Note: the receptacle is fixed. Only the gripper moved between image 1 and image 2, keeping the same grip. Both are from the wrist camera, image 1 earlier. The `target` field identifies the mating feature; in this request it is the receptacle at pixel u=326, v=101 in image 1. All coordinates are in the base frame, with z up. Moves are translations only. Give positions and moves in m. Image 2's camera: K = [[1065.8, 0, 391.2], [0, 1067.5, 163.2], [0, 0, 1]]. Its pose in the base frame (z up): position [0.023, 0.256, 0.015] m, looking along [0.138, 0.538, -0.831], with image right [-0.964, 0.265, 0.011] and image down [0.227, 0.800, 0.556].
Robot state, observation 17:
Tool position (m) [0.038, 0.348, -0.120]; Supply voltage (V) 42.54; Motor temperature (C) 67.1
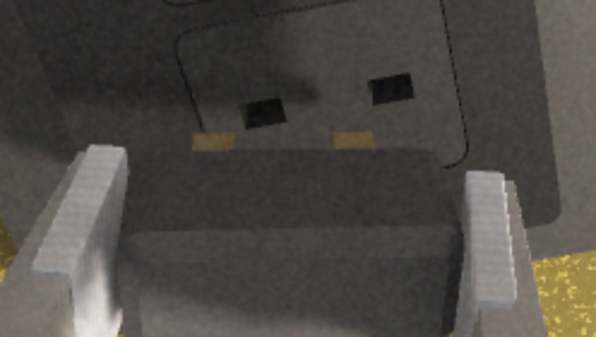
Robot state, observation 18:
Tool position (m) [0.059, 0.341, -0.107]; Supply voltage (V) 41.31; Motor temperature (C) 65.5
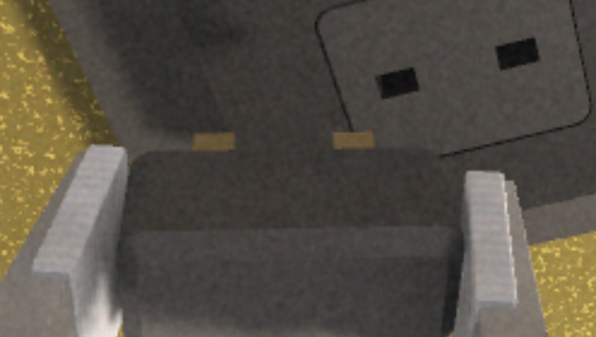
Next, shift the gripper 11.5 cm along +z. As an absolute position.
[0.059, 0.341, 0.008]
